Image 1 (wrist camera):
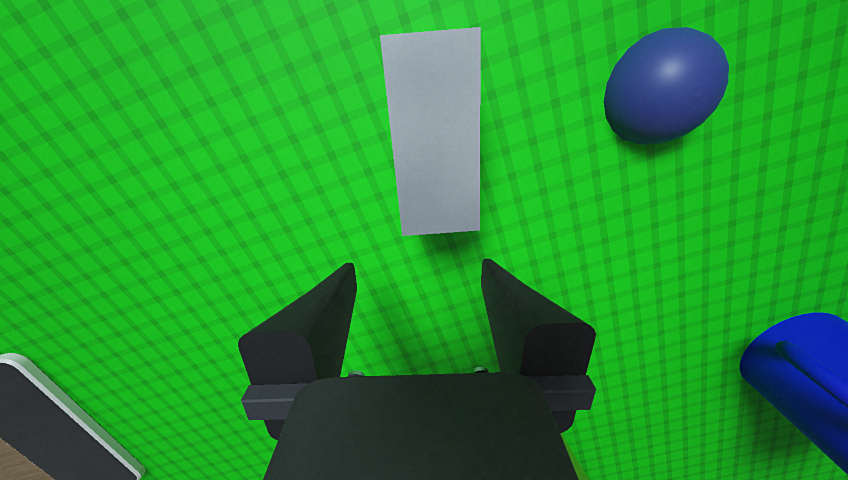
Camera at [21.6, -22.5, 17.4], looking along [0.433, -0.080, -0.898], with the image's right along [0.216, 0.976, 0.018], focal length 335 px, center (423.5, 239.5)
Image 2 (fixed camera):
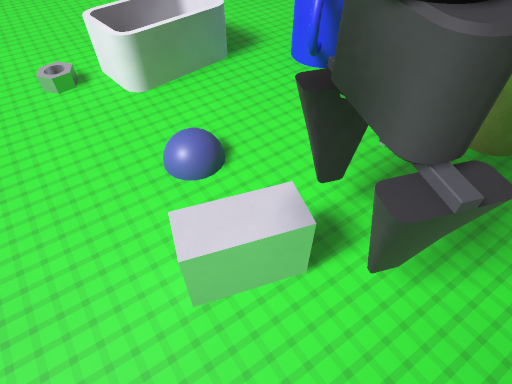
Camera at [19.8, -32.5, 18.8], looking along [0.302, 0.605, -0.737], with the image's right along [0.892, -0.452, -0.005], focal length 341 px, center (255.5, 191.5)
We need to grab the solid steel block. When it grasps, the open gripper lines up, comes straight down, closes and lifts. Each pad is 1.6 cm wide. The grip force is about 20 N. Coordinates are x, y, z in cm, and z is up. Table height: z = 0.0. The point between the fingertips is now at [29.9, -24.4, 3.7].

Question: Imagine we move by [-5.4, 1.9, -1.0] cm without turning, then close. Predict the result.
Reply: It's held firmly, and lifts cleanly.
